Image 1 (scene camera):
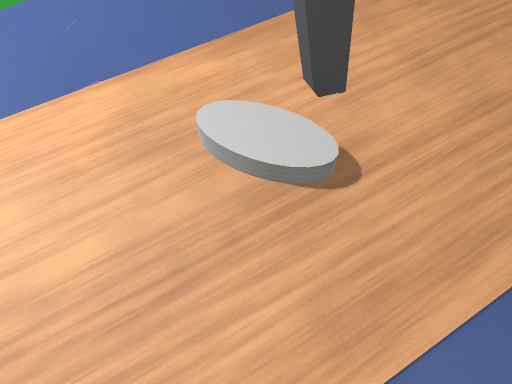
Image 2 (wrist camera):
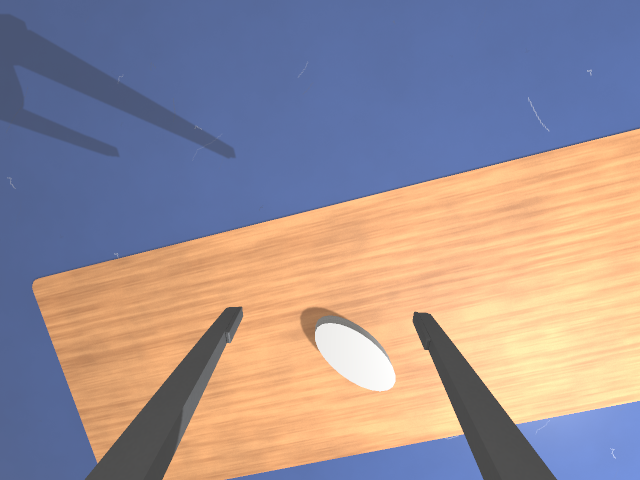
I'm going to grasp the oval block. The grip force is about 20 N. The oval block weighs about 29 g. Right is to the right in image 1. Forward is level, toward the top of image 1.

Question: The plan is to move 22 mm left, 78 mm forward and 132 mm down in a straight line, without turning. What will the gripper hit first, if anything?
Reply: The oval block
